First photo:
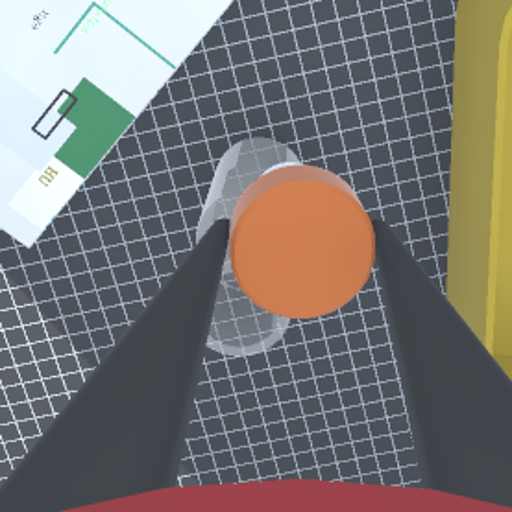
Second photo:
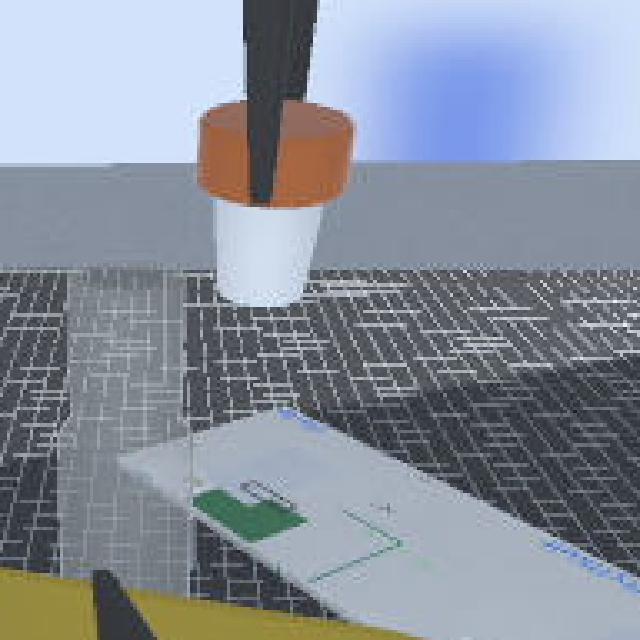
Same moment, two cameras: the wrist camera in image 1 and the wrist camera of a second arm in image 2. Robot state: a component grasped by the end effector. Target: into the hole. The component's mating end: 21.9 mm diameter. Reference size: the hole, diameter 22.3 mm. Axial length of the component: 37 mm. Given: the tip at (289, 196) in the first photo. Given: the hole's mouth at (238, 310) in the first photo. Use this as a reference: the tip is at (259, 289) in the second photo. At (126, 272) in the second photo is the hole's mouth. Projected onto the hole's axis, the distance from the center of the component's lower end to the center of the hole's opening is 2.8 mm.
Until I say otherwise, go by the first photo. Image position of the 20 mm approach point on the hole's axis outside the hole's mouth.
(231, 352)
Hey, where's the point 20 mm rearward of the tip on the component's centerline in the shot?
(296, 223)
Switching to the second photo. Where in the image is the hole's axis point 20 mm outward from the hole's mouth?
(126, 189)
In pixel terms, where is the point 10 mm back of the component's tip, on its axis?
(264, 246)
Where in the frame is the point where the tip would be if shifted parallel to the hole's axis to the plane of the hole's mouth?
(259, 301)
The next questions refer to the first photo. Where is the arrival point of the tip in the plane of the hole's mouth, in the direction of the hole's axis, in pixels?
(289, 192)
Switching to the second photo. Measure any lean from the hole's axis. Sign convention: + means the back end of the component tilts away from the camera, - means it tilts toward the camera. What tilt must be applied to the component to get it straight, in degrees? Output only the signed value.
+6.3
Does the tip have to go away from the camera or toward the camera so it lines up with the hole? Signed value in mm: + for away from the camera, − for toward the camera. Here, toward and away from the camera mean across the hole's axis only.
20.2
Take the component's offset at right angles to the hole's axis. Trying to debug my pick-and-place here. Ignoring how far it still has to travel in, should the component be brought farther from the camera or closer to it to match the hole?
Farther
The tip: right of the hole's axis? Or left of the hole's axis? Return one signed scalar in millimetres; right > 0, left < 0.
30.2
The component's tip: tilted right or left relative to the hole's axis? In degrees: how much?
1.8° left
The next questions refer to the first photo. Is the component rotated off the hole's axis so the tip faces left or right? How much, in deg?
5.4° left
